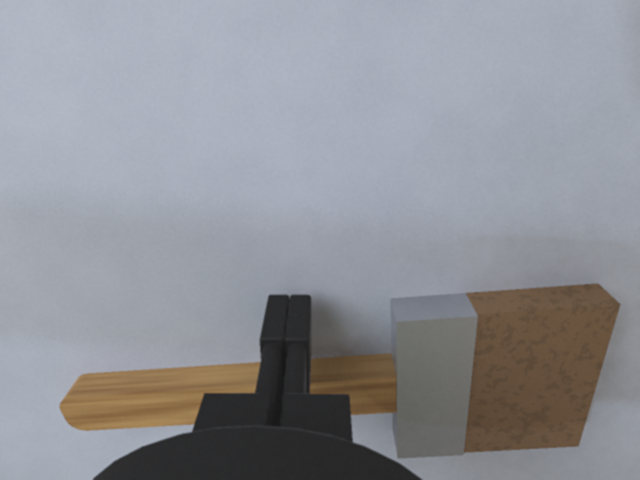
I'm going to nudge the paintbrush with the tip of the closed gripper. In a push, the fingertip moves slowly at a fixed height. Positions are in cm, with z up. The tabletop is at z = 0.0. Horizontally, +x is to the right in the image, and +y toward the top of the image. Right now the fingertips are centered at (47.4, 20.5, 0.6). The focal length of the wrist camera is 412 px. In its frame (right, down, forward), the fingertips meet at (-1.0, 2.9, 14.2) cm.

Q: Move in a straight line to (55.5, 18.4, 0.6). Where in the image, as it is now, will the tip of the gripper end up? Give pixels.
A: (514, 371)

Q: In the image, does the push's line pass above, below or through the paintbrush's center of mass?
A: Above it

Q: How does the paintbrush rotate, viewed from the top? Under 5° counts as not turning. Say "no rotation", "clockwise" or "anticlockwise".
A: clockwise

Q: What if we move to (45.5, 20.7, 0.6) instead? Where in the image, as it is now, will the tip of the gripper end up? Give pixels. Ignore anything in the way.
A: (235, 320)

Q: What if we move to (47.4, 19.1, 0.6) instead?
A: (291, 354)

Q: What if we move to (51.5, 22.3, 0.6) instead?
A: (416, 282)
